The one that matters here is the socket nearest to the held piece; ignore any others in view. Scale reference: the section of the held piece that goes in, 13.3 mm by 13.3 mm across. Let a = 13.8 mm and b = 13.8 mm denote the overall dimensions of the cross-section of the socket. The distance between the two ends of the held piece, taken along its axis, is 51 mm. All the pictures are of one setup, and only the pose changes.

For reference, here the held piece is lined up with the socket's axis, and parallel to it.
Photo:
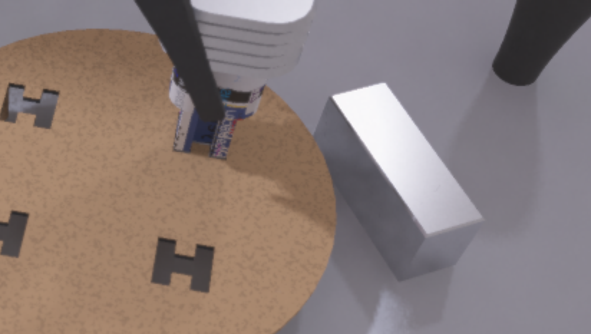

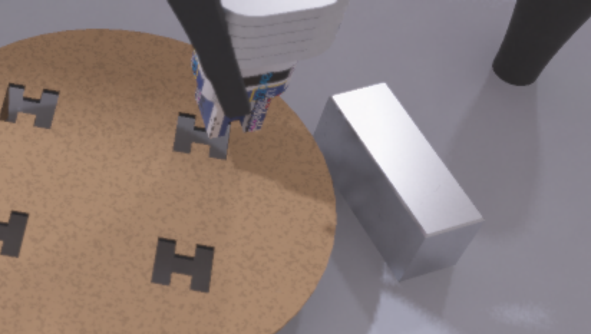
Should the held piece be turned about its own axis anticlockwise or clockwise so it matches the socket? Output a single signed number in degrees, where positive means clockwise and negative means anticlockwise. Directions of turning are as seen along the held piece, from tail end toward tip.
23
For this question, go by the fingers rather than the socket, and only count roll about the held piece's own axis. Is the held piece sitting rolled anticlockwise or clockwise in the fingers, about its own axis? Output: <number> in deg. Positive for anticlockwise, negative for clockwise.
23
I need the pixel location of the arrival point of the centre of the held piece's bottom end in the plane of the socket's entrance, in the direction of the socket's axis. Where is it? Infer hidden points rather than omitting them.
(219, 138)

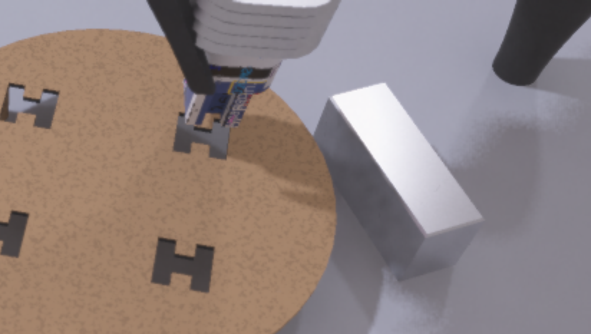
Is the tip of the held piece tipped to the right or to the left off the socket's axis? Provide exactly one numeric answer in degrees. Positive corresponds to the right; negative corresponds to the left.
-4
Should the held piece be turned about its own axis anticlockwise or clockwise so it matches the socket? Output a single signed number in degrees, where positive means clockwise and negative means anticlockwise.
11
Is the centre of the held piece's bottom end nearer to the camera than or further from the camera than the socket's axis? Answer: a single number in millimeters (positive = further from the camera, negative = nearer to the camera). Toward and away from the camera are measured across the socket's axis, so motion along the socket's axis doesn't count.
3.3
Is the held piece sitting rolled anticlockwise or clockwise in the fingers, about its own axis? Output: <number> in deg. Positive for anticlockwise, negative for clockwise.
31
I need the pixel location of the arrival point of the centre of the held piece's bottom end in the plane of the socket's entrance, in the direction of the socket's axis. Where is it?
(204, 126)

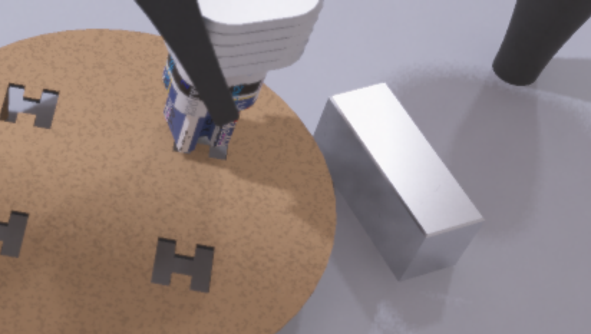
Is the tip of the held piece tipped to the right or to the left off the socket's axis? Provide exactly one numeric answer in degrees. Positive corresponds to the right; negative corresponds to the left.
-3
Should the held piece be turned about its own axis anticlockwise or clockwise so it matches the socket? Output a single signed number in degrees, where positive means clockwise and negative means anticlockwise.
26
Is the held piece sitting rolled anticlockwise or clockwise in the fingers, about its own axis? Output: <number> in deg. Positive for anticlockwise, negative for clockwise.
11
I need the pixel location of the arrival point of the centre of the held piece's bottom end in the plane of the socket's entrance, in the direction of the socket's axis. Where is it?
(193, 134)

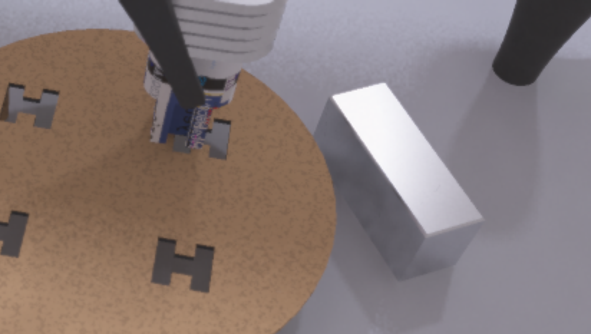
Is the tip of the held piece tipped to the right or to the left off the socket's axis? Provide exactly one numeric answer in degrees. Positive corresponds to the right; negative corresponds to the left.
0
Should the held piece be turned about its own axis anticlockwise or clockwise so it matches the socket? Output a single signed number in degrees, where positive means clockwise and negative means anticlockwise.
2
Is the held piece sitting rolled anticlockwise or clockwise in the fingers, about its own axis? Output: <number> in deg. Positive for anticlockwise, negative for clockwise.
-4
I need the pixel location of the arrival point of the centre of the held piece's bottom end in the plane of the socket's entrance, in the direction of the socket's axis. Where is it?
(176, 131)
